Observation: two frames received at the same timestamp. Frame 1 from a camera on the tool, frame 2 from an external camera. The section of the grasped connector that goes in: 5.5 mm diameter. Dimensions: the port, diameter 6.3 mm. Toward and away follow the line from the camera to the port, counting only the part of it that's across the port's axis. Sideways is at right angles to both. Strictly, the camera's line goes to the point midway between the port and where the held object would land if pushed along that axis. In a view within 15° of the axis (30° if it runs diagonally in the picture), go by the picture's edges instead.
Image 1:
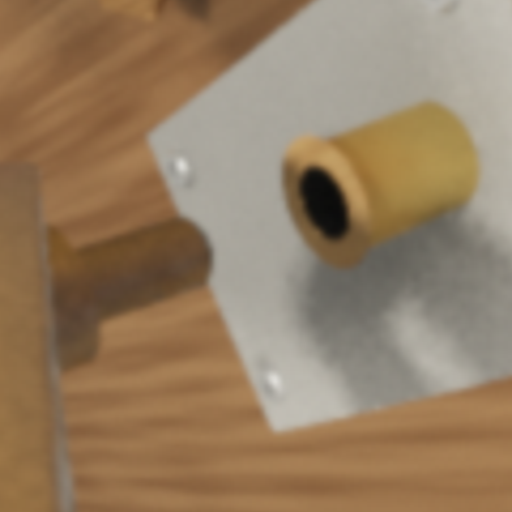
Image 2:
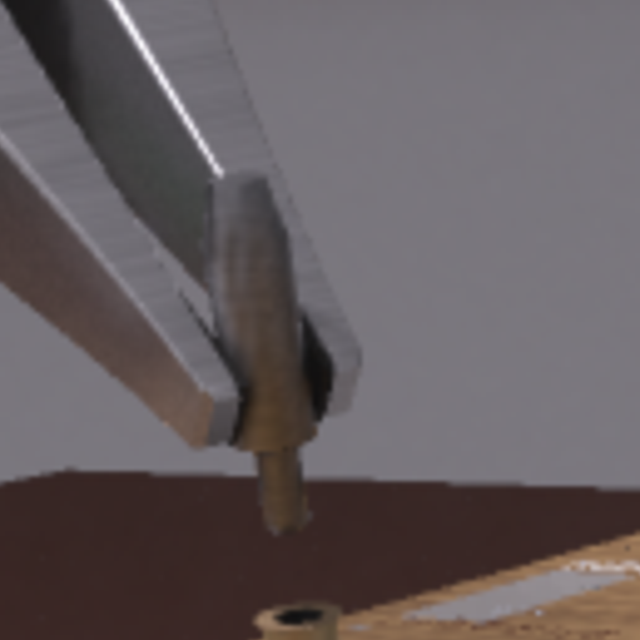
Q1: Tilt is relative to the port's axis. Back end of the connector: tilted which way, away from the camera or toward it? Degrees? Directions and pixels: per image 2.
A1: Toward the camera, 2°
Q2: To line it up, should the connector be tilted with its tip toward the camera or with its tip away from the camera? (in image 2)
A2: Tilt it 2° with its tip toward the camera.
